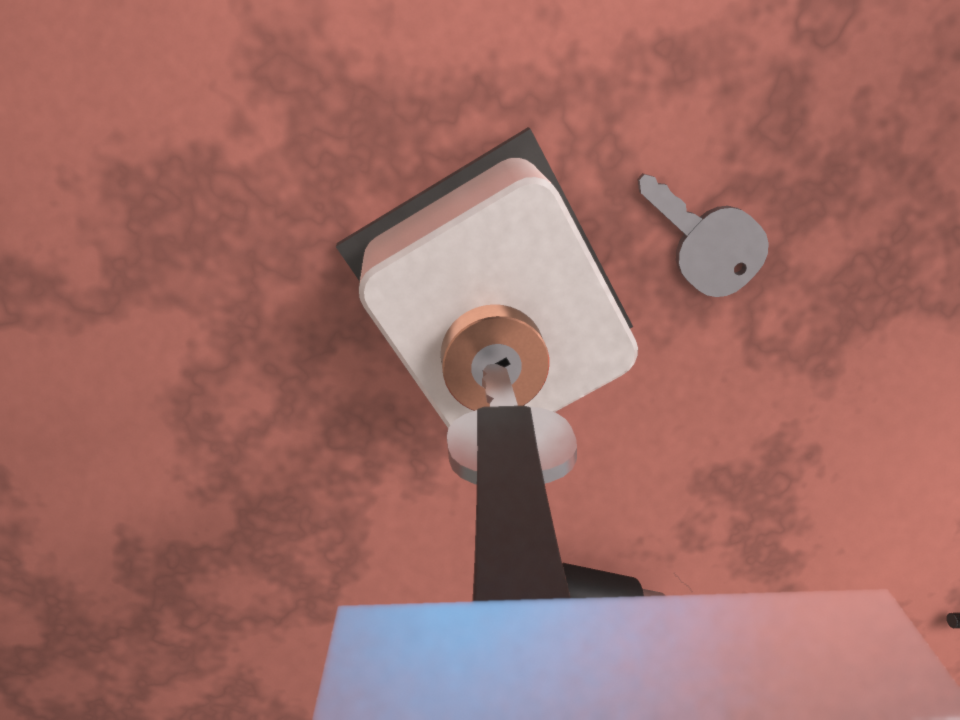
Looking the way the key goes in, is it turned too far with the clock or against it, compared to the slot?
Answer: With it
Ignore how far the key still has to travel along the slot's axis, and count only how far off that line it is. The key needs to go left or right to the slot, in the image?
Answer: Right
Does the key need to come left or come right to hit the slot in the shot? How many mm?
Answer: Right, 1 mm
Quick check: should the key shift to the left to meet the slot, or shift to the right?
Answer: It should shift to the right.
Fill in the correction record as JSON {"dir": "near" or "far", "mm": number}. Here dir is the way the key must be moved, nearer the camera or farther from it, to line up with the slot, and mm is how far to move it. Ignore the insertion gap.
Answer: {"dir": "far", "mm": 2}
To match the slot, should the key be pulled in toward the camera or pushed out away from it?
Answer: Pushed out
